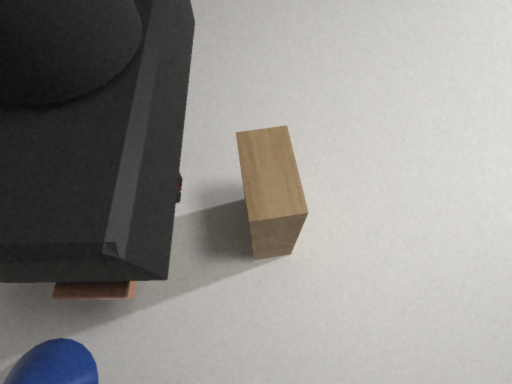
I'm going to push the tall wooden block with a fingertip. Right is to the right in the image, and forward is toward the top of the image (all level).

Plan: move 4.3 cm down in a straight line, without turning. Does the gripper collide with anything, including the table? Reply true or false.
false
